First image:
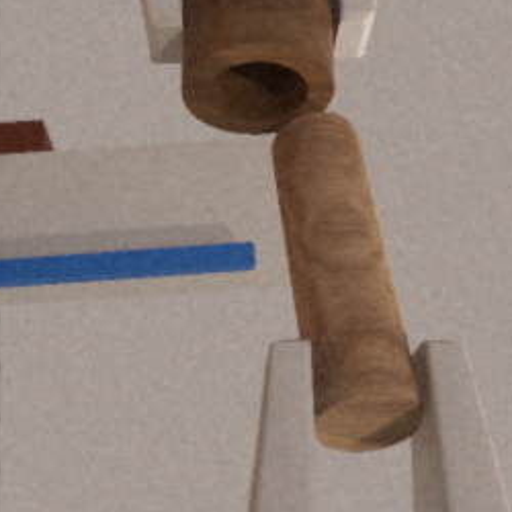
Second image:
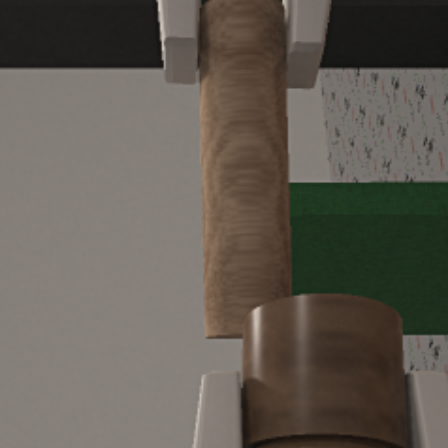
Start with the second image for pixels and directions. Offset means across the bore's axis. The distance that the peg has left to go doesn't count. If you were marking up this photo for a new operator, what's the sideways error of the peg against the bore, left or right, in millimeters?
Left, 10 mm
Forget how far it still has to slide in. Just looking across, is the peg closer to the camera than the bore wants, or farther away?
farther away
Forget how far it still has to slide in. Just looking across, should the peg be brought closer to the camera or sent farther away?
closer
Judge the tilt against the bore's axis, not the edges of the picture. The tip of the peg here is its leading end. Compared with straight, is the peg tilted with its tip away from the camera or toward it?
It's tilted with its tip away from the camera.
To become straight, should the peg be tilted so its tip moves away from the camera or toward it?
It should be tilted so its tip moves toward the camera.
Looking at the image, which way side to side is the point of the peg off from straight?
Right
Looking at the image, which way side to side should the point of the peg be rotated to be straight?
Left
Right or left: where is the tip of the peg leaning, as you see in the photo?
right
